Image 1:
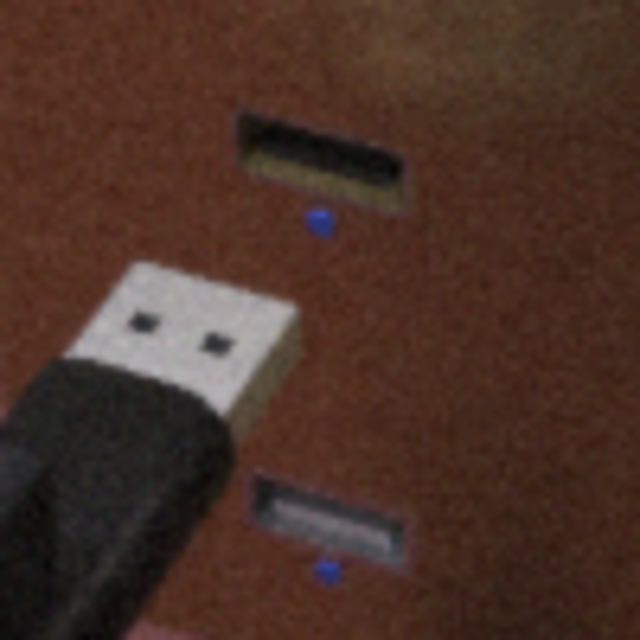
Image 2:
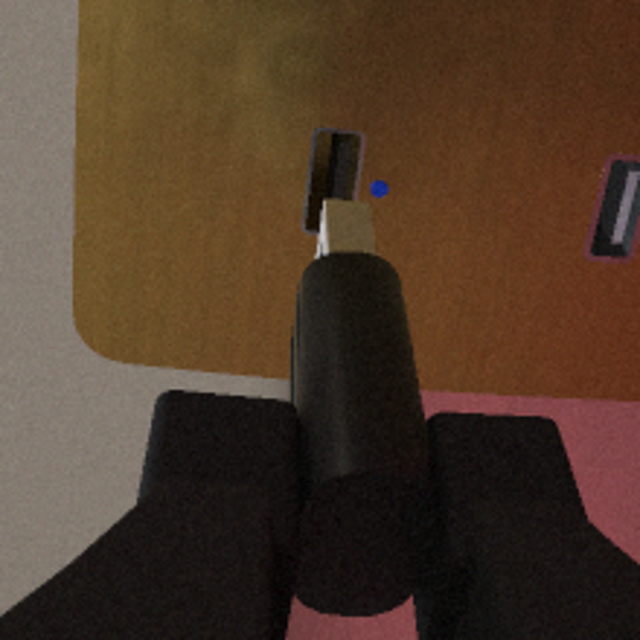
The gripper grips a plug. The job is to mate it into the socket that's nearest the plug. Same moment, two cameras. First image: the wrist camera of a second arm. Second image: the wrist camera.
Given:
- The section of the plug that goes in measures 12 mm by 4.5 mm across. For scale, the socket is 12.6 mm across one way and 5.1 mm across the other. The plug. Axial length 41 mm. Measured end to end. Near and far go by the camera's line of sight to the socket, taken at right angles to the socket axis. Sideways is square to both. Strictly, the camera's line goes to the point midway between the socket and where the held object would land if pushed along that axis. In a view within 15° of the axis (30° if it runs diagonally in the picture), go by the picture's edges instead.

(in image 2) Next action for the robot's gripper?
It's lined up and straight, so slide it straight in.
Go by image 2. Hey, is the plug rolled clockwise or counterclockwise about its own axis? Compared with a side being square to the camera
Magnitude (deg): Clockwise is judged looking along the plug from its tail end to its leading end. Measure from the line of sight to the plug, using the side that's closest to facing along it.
clockwise, 11.6°
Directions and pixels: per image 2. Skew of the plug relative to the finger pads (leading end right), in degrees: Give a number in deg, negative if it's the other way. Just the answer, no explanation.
0.0
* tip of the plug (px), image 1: [219, 306]
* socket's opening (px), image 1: [321, 161]
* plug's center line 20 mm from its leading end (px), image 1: [82, 500]
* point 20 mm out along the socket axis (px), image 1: [195, 338]
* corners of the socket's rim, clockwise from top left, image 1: [237, 110], [404, 155], [404, 213], [239, 167]
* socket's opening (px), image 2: [332, 183]
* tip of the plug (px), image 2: [339, 253]
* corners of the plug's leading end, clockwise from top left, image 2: [323, 197], [369, 201], [353, 306], [309, 302]
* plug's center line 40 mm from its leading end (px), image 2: [361, 540]
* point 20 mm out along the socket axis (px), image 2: [339, 271]
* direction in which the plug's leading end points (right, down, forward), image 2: [0.05, -0.39, 0.92]
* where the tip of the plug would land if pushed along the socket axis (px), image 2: [333, 183]
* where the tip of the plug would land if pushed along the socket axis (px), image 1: [322, 162]
